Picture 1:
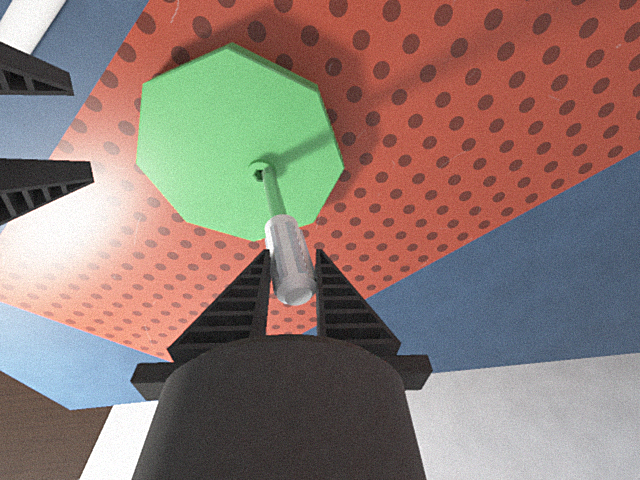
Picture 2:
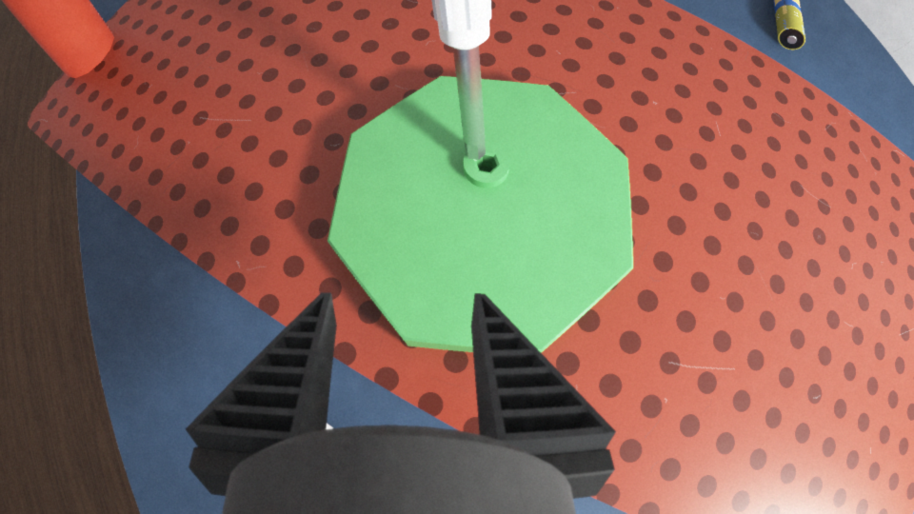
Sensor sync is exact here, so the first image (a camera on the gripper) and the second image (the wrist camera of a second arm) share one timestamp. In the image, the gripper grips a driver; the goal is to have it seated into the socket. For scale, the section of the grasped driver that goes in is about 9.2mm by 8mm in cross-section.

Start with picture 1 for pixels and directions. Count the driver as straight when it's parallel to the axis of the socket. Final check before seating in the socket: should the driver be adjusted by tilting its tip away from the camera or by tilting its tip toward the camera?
It should be adjusted by tilting its tip 4° toward the camera.
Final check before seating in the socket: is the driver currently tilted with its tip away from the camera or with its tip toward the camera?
It is tilted with its tip 4° away from the camera.
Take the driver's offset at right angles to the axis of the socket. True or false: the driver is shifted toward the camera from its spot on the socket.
True
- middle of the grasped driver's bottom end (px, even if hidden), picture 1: (268, 172)
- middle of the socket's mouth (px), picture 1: (261, 175)
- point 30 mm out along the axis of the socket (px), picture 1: (255, 199)
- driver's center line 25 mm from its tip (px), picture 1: (272, 190)
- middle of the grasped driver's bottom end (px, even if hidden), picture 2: (475, 153)
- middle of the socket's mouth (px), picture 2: (486, 162)
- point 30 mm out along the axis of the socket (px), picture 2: (490, 123)
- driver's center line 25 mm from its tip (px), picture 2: (471, 112)
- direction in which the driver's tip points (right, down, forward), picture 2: [0.09, 0.50, 0.86]
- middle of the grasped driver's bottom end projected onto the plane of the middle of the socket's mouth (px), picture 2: (475, 154)
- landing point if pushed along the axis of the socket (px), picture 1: (268, 171)
